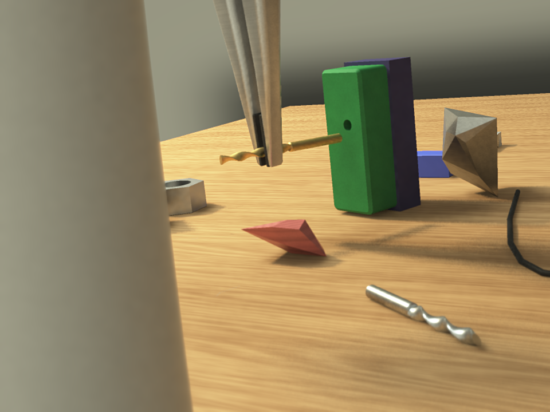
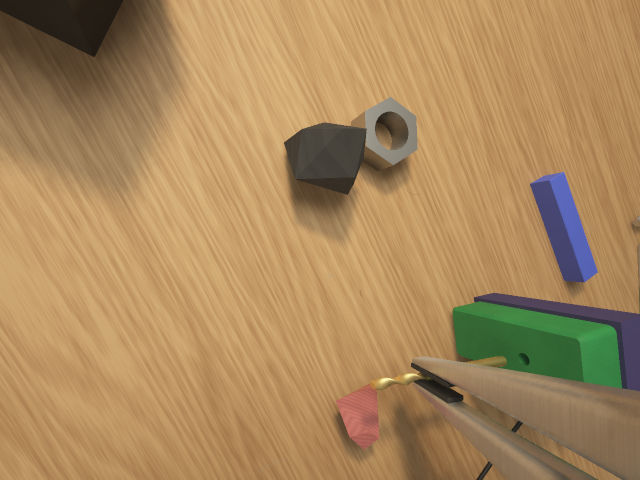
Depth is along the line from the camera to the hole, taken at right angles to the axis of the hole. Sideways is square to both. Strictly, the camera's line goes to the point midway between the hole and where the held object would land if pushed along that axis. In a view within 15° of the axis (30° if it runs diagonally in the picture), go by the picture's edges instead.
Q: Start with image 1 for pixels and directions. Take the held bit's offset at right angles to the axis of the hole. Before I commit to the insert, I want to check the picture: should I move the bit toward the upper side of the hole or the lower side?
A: Move it toward the upper side in the picture.
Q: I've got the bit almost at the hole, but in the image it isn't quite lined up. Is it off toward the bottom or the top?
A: bottom
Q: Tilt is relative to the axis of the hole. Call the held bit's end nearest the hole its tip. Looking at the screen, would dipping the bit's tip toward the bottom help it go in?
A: No
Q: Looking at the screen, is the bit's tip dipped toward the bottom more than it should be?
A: Yes
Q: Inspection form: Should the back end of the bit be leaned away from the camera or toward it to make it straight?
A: The back end should be leaned 5.4° toward the camera.
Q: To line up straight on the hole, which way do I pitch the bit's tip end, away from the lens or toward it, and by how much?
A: Away from the lens, 5.4°
